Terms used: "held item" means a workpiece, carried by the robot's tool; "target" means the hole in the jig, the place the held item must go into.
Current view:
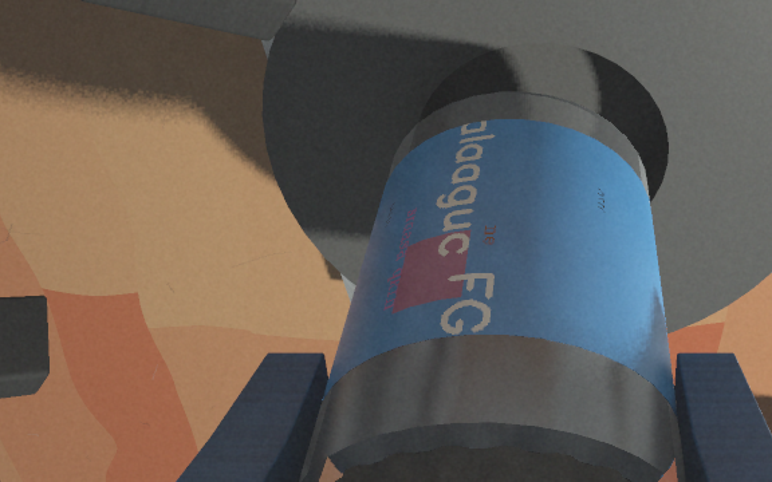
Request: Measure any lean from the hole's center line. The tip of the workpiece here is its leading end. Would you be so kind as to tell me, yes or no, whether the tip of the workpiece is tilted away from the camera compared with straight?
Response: No
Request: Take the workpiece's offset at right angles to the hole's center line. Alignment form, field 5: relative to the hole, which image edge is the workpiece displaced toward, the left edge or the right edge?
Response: Left edge
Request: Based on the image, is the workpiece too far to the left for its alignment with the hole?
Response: Yes
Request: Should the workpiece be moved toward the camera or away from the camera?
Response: toward the camera
